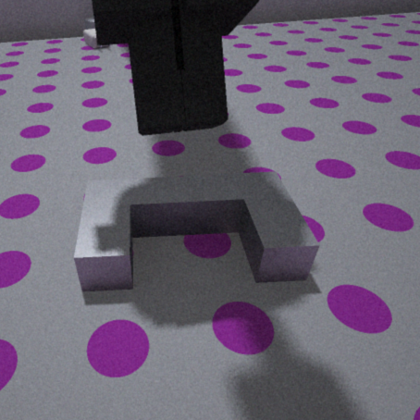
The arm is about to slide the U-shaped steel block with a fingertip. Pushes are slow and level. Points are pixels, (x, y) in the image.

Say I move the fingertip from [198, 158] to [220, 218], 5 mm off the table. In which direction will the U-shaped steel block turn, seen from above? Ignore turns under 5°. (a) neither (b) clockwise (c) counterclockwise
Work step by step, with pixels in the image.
In the image, it goes mostly down.
The center of mass is at [186, 219]. Projected to the push's height, it's at [185, 228].
The push's line passes right of the center of mass.
Pushing down, right of the center of mass, turns it clockwise.
Answer: b
